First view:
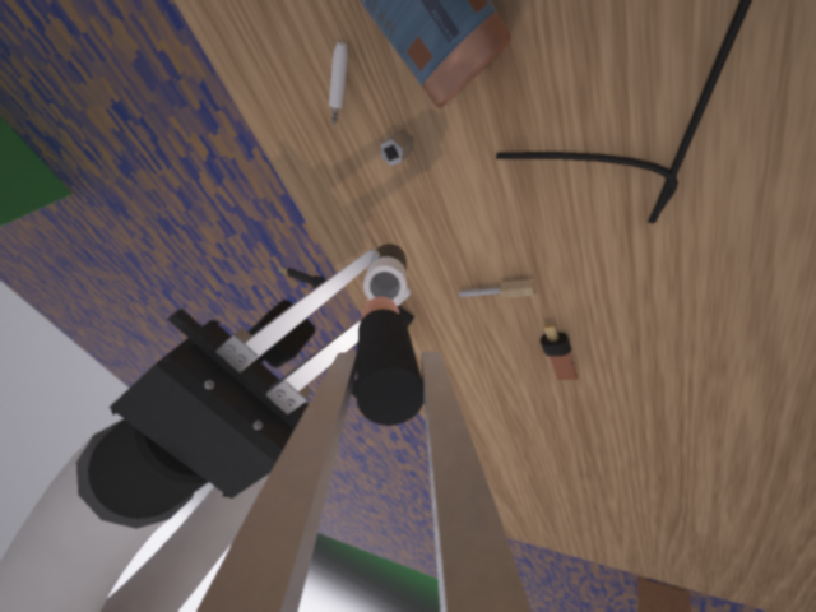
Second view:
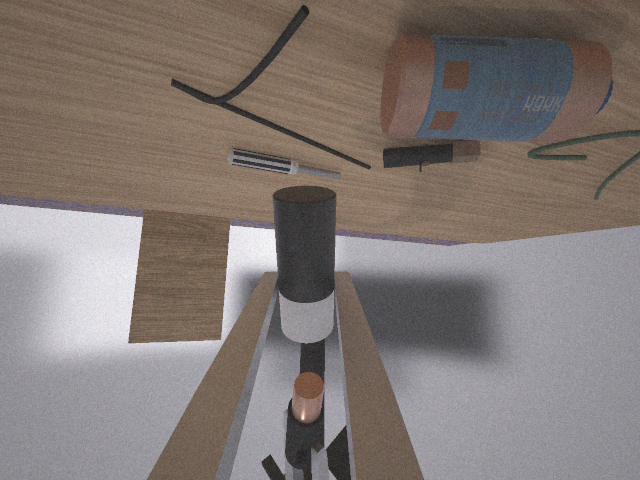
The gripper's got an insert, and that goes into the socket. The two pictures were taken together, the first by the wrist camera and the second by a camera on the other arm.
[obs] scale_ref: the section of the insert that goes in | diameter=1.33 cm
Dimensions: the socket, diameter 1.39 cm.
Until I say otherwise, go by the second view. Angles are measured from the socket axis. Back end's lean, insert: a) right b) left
b
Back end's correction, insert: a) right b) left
a
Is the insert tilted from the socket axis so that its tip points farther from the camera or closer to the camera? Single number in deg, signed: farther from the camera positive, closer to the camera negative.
-4.2
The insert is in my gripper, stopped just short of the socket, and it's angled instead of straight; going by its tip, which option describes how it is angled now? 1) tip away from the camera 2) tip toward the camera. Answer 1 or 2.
2
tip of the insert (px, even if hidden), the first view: [380, 312]
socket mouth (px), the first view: [385, 286]
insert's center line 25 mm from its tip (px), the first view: [384, 344]
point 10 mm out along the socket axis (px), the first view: [383, 293]
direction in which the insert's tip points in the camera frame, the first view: [-0.12, -0.37, 0.92]
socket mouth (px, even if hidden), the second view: [307, 325]
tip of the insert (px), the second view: [309, 385]
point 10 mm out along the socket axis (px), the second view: [307, 345]
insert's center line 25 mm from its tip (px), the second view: [305, 419]
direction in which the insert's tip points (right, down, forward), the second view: [0.09, -0.88, -0.47]
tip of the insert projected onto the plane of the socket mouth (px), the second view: [307, 324]
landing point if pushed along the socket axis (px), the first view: [385, 286]
